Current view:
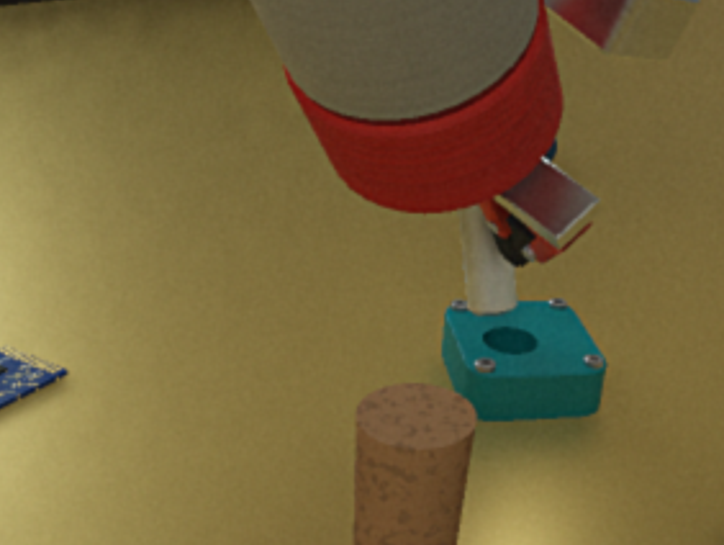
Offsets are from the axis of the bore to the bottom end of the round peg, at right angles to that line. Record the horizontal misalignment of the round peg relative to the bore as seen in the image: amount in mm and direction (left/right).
6.6 mm left
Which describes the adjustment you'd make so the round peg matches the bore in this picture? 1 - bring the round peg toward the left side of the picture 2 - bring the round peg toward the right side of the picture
2
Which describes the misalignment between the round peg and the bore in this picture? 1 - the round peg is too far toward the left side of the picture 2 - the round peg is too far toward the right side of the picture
1
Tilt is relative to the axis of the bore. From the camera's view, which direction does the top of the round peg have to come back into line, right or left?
Right
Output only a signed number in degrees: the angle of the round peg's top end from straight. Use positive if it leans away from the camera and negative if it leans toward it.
12
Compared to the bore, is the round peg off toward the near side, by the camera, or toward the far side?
Toward the far side, 2.6 mm.
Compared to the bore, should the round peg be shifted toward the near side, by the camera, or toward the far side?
Toward the near side, 2.6 mm.
